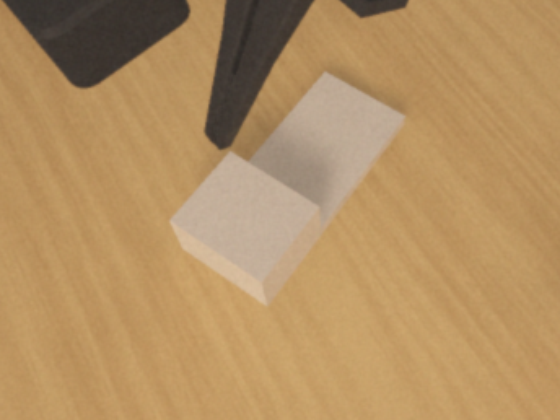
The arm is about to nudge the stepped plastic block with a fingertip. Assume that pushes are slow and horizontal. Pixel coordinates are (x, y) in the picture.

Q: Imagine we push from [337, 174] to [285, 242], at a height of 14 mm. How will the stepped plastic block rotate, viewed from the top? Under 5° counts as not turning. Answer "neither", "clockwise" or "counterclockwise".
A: clockwise
